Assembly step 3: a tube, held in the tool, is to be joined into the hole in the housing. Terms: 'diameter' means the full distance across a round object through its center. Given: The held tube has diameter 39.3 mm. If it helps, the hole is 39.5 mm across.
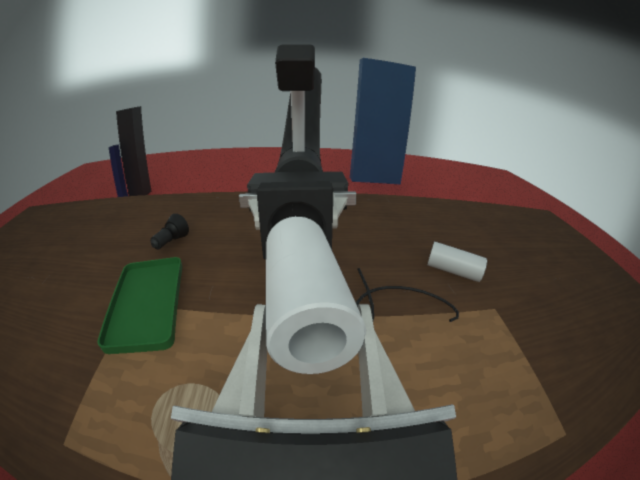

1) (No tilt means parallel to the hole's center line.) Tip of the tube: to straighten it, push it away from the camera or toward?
Toward

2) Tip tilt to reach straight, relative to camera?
4° toward the camera.

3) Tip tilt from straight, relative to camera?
4° away from the camera.

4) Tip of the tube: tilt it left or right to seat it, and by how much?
Right by 6°

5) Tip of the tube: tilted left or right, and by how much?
Left by 6°
